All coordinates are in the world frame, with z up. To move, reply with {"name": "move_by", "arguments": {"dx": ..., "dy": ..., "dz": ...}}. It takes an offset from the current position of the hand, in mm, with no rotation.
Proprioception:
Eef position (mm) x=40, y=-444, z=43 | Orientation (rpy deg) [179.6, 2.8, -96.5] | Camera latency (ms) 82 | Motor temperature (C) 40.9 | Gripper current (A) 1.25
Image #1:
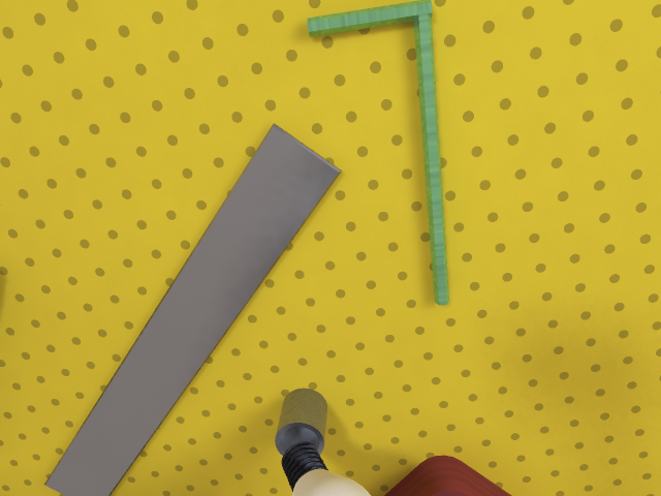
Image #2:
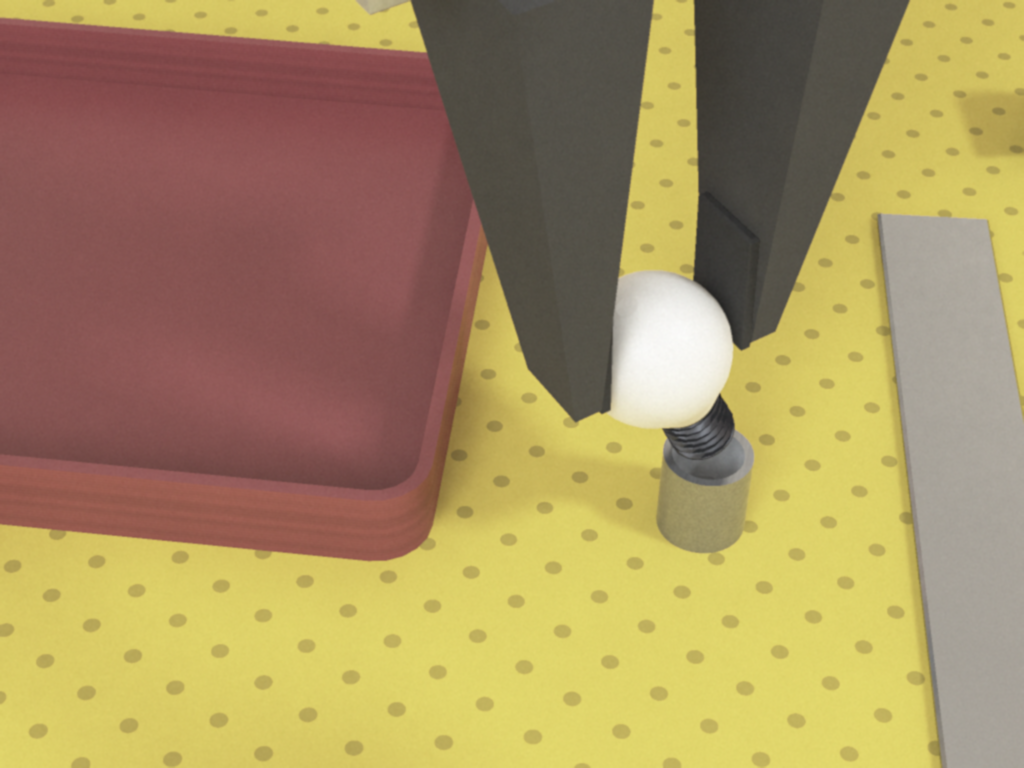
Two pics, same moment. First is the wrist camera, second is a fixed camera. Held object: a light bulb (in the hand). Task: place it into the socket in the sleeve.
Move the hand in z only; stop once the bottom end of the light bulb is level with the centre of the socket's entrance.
{"name": "move_by", "arguments": {"dx": 0, "dy": 0, "dz": -4}}
